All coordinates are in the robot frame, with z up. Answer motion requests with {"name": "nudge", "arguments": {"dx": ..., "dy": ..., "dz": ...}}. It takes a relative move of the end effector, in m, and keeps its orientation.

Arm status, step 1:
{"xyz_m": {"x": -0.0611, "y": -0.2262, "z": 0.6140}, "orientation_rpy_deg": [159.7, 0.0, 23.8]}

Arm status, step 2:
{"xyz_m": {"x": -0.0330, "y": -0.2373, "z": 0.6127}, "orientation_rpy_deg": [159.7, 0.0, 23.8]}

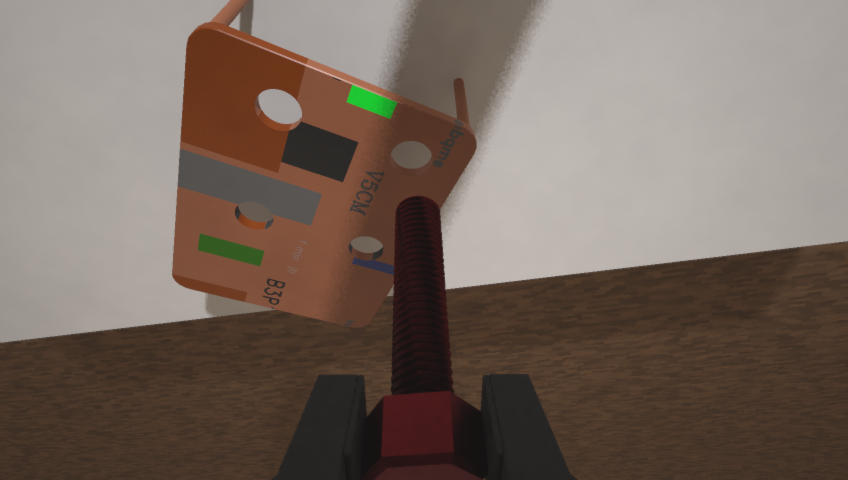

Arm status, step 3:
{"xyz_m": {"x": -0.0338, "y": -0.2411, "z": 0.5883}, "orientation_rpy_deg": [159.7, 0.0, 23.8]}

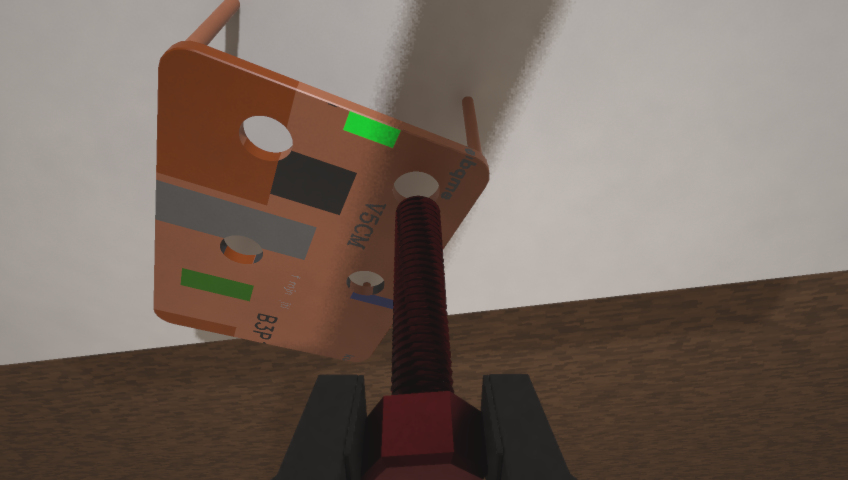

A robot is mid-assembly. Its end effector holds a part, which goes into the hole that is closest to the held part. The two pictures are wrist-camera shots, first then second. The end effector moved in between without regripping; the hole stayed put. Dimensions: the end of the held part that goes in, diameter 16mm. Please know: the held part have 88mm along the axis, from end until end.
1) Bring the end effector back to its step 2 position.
{"name": "nudge", "arguments": {"dx": 0.0008, "dy": 0.0038, "dz": 0.0244}}
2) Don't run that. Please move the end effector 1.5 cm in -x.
{"name": "nudge", "arguments": {"dx": -0.0150, "dy": 0.0000, "dz": 0.0000}}
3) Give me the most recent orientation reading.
[159.7, 0.0, 23.8]
